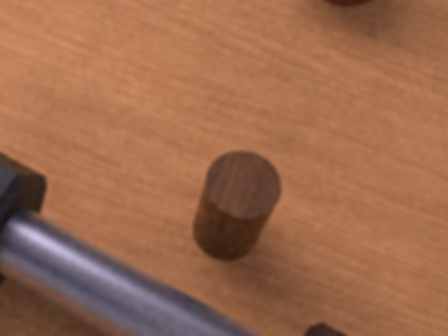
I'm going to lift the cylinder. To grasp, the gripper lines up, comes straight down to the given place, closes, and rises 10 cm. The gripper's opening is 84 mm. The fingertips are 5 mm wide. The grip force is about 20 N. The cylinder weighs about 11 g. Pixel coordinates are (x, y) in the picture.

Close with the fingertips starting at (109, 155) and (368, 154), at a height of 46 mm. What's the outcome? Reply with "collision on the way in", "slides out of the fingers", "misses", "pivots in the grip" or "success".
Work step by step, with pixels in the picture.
Way in: clear.
Between the pads: nothing. They close 7 mm short of it.
Answer: misses
